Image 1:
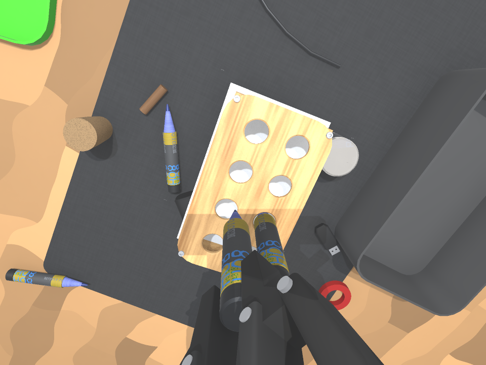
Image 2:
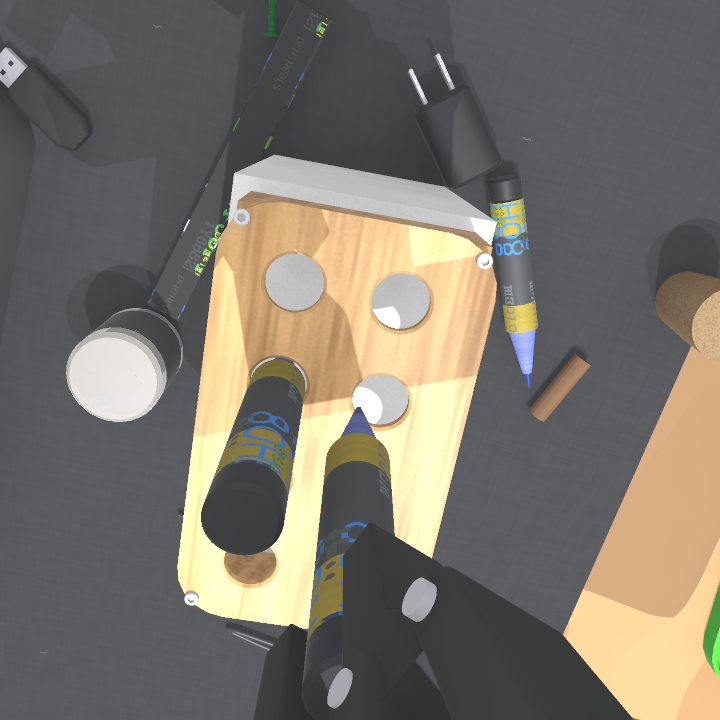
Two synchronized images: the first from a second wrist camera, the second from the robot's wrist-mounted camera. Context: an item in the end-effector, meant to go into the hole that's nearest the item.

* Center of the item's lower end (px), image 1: (235, 210)
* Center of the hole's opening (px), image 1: (226, 210)
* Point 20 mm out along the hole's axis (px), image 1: (225, 222)
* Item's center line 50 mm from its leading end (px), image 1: (236, 245)
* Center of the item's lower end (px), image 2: (358, 408)
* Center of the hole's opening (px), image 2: (380, 402)
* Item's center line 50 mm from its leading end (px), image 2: (357, 506)
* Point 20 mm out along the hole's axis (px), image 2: (384, 431)
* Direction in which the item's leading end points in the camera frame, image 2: [0.01, -0.35, 0.94]
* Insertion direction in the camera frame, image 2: [-0.02, -0.31, 0.95]
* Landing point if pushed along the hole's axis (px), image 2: (358, 406)
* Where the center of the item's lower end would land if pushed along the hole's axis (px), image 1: (235, 209)
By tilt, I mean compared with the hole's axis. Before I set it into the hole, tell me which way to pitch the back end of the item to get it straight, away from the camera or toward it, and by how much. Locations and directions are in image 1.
Away from the camera by 2°
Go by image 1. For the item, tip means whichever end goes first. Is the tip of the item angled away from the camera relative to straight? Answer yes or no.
yes
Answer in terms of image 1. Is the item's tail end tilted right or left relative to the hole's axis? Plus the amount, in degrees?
Right, 1°
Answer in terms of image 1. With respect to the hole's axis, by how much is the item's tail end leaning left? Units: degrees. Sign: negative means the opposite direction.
-1
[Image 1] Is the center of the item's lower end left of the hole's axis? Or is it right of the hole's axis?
Right
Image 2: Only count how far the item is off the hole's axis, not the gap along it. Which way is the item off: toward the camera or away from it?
Away from the camera, 0.8 mm.
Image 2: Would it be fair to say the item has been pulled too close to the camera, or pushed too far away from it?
pushed
